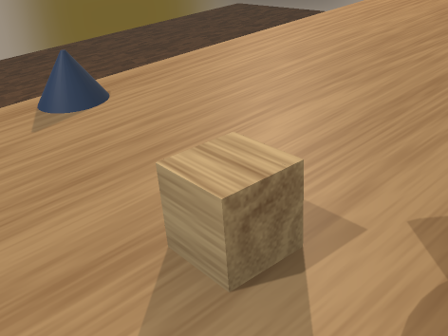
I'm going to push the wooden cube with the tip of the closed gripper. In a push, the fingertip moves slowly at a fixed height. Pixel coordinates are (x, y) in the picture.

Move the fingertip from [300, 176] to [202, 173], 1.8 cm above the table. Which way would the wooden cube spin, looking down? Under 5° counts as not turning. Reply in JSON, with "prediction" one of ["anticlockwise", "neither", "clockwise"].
{"prediction": "anticlockwise"}
